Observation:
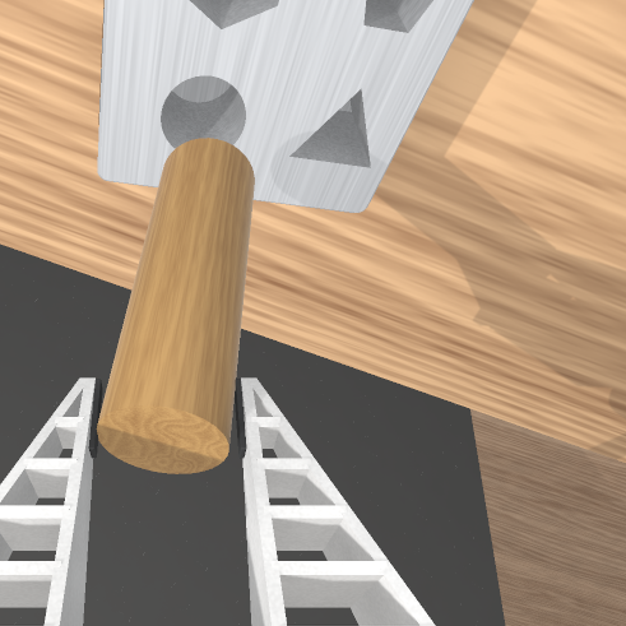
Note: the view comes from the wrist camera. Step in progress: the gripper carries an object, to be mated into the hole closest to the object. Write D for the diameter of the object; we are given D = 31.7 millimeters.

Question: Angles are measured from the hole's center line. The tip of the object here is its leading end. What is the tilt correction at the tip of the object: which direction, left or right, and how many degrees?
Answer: Left, 8°
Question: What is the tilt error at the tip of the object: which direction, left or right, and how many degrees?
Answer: Right, 8°
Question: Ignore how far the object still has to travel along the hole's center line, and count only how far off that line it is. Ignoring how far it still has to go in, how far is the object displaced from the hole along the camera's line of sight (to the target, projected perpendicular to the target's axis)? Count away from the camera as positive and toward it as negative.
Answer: -4.4 mm
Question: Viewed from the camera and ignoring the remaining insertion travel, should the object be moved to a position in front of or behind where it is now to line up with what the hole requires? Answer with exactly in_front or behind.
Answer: behind
